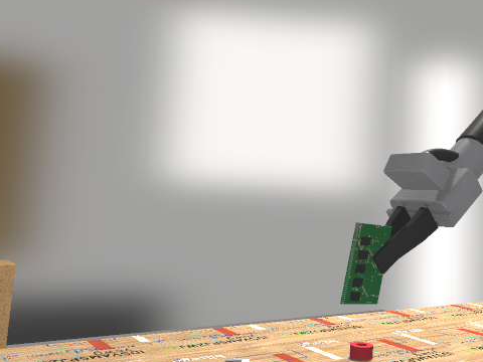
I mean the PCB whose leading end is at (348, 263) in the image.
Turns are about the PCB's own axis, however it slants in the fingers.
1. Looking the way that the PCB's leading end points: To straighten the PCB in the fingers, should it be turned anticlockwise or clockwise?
clockwise
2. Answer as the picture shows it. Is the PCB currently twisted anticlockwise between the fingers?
no
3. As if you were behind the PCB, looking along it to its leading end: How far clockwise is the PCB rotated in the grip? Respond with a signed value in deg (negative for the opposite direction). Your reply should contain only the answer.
-9
